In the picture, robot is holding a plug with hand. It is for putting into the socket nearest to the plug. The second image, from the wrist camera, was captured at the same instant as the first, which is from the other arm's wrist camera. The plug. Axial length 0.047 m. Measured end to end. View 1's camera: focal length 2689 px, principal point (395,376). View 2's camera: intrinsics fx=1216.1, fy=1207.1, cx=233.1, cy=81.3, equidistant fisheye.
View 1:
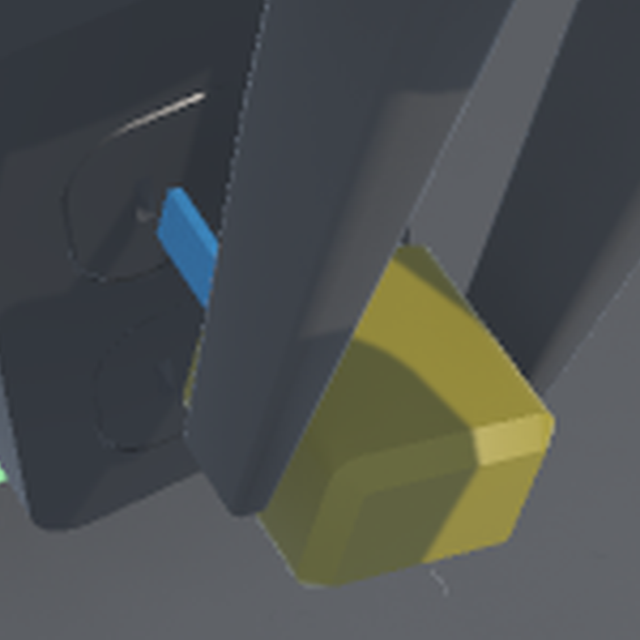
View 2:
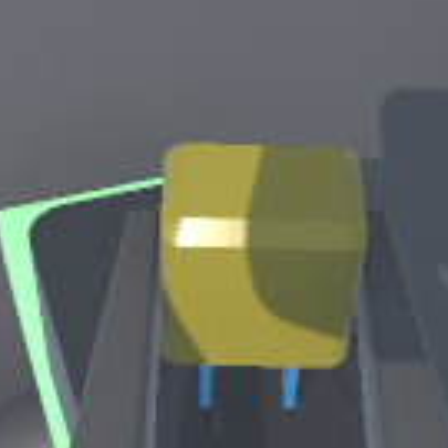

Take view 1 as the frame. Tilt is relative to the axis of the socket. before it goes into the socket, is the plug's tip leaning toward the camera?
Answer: no
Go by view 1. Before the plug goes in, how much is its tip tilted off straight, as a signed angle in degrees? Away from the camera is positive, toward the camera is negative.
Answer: +2.4°
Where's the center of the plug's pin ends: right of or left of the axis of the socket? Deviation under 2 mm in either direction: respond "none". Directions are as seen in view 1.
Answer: none
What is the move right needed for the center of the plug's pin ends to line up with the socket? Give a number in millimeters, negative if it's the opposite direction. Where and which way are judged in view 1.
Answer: -0.5
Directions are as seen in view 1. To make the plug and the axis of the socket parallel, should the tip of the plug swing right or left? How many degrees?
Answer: 0.4 degrees left
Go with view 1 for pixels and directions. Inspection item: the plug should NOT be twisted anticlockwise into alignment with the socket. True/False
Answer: False
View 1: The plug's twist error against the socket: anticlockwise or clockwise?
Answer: The twist error is clockwise.
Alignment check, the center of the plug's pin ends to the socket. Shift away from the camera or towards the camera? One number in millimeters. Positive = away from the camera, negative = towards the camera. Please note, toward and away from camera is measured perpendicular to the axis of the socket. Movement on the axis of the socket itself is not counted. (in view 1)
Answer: -0.7
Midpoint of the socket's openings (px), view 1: (197,176)
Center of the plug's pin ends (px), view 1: (220,200)
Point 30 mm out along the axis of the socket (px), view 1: (337,375)
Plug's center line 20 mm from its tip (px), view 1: (308,329)
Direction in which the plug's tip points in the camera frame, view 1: [-0.49, -0.69, 0.54]
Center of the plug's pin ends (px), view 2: (246,393)
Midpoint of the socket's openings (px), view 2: (251,408)
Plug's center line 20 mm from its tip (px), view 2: (253,313)
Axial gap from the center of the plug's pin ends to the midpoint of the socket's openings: 3.7 mm
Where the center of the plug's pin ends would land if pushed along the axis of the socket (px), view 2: (246,407)
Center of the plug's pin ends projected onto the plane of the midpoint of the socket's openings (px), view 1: (203,176)
